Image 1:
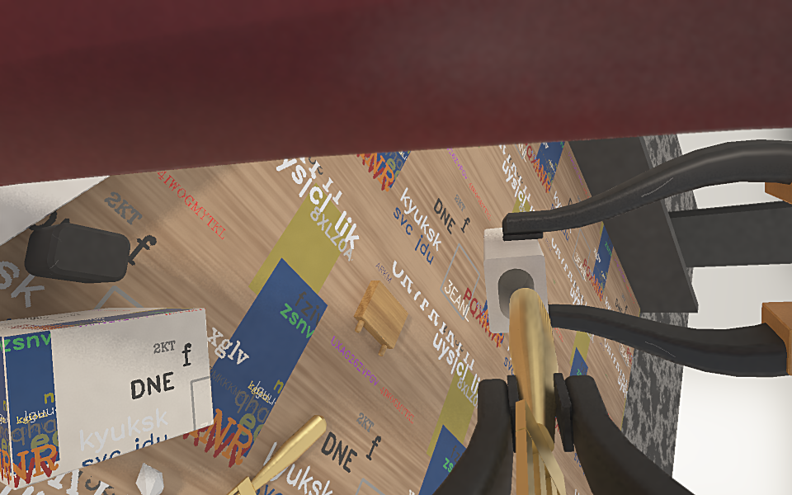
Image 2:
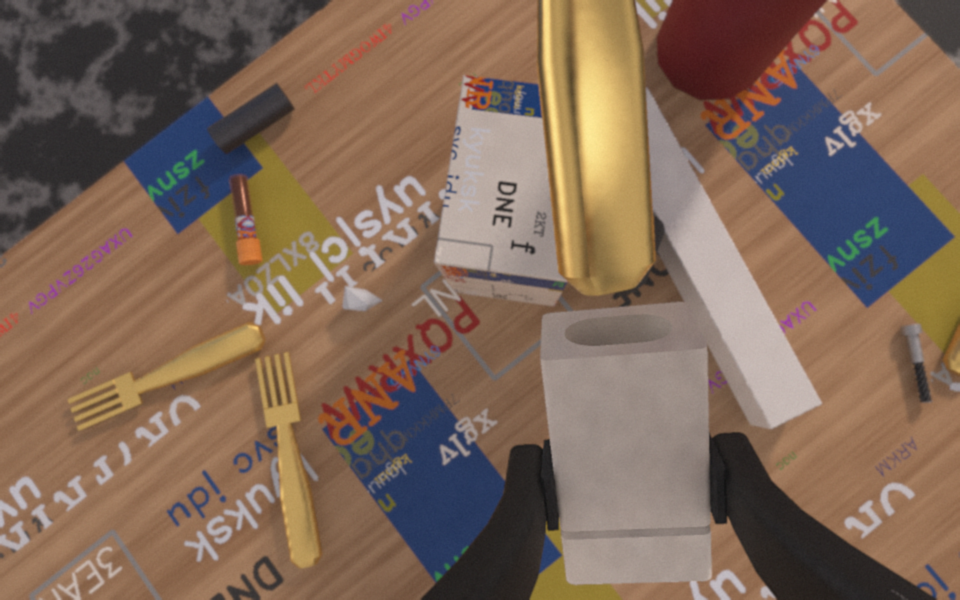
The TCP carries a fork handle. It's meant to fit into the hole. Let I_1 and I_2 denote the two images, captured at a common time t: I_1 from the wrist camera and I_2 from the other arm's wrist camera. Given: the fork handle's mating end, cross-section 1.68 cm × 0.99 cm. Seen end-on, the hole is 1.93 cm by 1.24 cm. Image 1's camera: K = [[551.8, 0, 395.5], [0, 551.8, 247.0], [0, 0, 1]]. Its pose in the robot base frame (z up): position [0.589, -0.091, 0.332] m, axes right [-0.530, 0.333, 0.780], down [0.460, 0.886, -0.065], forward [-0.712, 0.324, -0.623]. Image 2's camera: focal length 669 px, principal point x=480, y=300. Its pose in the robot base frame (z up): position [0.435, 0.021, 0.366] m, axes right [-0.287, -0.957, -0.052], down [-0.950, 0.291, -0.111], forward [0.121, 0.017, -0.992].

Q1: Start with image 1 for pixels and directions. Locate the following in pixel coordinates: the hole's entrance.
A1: x=516, y=295
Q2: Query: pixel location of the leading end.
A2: x=529, y=307
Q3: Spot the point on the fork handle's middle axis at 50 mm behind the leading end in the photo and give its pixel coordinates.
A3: x=535, y=379
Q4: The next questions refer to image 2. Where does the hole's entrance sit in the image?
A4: x=617, y=329
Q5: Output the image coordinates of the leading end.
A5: x=608, y=287
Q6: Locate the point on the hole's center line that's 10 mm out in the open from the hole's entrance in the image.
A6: x=614, y=277
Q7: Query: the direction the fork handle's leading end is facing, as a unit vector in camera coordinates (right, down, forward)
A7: [0.13, 0.94, 0.31]
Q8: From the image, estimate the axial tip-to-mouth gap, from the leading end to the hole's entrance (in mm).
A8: 10 mm
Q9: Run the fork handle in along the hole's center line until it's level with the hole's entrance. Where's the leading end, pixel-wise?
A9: x=612, y=338
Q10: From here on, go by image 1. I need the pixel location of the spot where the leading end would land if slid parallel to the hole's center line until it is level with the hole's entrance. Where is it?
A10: x=527, y=297
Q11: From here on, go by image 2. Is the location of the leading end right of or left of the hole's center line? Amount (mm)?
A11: Left, 1 mm
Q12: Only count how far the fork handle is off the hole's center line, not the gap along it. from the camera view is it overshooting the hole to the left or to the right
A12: to the left
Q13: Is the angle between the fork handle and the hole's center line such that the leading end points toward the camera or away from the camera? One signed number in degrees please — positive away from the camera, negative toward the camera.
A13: -2.8
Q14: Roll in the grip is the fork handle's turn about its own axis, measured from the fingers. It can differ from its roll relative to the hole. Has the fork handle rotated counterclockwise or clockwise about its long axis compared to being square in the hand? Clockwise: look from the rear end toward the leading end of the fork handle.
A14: Counterclockwise
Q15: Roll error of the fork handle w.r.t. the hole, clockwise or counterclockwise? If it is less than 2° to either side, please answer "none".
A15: Counterclockwise
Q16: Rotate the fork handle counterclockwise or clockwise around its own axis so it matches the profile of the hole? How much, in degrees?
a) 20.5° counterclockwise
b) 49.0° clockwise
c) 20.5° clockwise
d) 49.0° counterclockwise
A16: c
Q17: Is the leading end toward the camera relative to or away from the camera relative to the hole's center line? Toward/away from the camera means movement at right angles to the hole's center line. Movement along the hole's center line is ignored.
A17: Toward
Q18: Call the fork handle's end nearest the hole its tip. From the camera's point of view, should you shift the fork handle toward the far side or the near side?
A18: The far side
